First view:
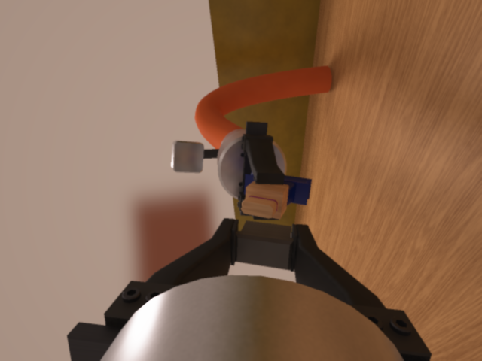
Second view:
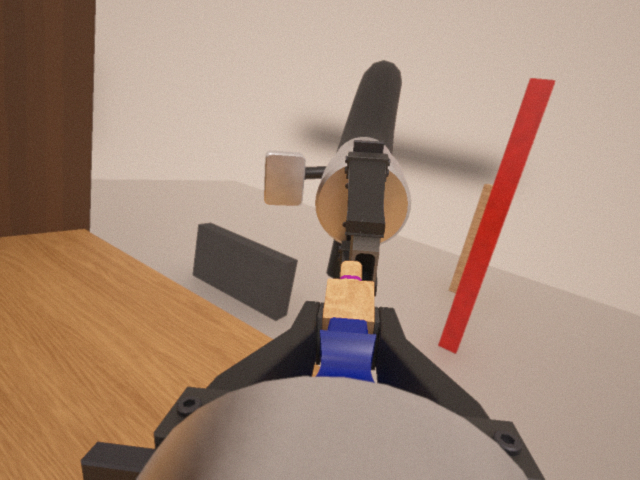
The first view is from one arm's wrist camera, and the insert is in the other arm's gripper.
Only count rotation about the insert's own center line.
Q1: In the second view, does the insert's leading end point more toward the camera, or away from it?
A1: Away

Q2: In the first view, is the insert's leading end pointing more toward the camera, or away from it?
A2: Toward
